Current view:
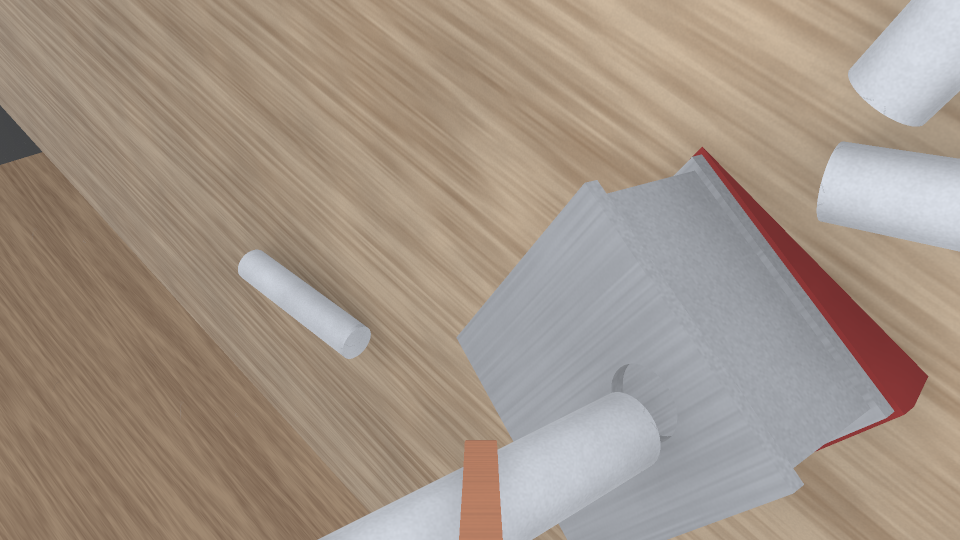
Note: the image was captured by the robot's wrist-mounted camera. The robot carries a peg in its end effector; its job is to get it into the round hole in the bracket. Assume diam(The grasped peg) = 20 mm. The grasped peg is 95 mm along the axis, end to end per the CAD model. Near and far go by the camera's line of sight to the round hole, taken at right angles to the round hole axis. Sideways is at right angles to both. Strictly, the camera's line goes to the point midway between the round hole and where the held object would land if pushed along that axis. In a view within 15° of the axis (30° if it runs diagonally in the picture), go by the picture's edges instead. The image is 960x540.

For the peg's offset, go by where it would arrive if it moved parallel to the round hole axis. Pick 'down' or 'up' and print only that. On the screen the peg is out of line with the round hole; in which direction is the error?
down
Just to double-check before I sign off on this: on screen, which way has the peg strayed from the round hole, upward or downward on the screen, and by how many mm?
Downward, 4.0 mm
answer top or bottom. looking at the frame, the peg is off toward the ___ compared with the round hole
bottom
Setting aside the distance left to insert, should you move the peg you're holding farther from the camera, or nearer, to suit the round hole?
Nearer
